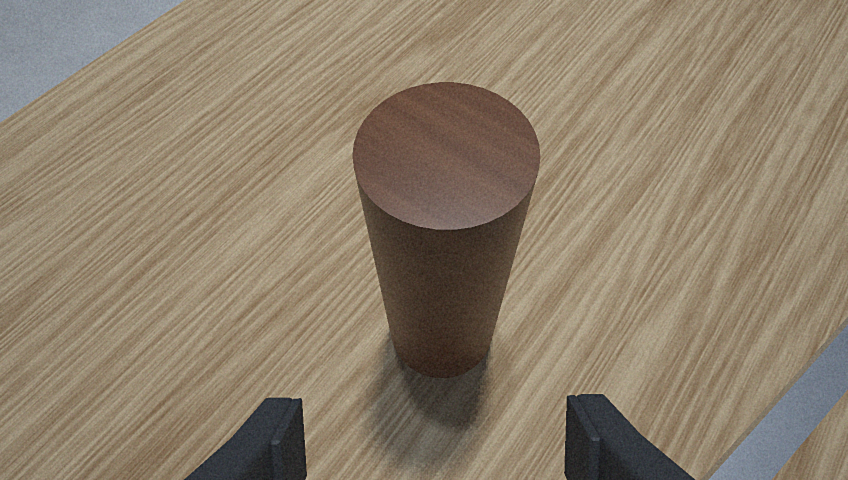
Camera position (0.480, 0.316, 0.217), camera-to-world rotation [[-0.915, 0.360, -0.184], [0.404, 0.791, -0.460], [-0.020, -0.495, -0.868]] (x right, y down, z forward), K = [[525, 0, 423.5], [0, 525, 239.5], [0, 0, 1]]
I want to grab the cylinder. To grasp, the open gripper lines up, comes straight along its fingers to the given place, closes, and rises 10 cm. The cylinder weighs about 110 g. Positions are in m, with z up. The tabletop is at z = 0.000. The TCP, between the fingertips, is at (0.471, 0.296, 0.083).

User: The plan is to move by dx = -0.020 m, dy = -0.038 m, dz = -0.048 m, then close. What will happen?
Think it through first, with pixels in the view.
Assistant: Open fingertips: (355, 334) and (528, 332)
Their height above the table: 0.034 m
Way in: clear.
The fingers overlap it by 0.023 m from their tips.
Width at the pads: 0.040 m
Once gripped, the pads press on it about 20° from head-on.
Weight: about 110 g
Center of mass: (443, 264)
The pads can hold that.
Answer: It's held firmly, and lifts cleanly.

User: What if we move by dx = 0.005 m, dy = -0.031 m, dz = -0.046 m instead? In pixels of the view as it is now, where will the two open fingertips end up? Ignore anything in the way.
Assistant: (294, 378) and (477, 376)

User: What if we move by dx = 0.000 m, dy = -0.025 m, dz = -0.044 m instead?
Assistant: (310, 387) and (498, 385)

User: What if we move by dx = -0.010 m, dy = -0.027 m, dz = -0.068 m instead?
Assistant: (348, 386) and (512, 384)
